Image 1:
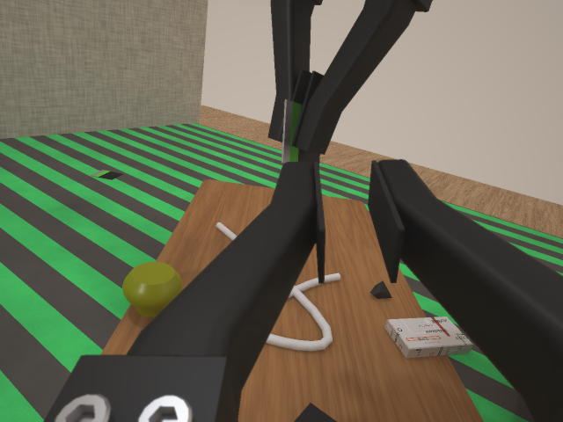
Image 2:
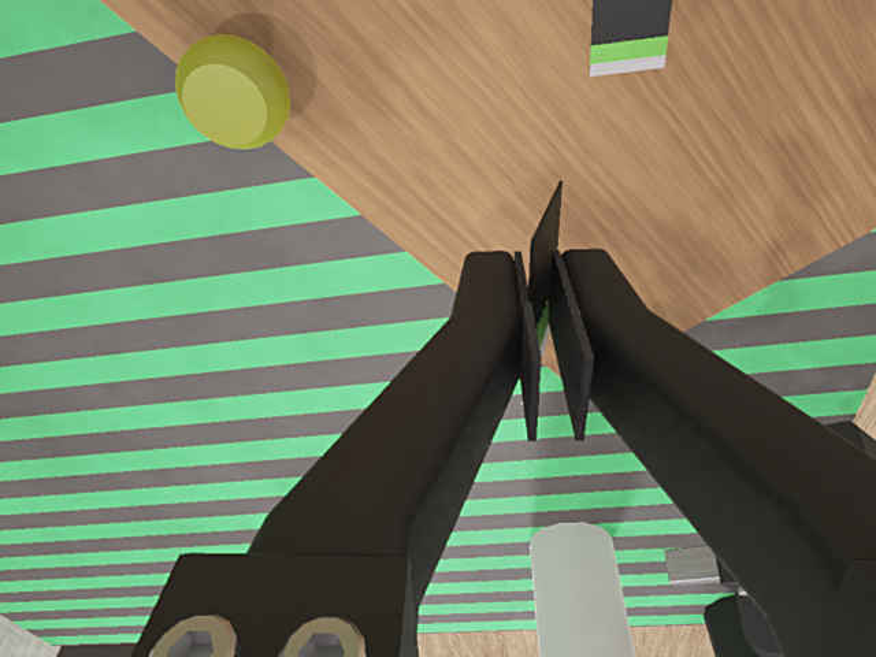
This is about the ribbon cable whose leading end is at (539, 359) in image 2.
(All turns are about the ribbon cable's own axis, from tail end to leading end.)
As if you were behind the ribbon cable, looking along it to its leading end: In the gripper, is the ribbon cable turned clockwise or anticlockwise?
Clockwise
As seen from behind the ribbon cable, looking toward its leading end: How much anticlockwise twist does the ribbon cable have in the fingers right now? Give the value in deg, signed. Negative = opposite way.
-16
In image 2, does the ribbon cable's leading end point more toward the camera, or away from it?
Away
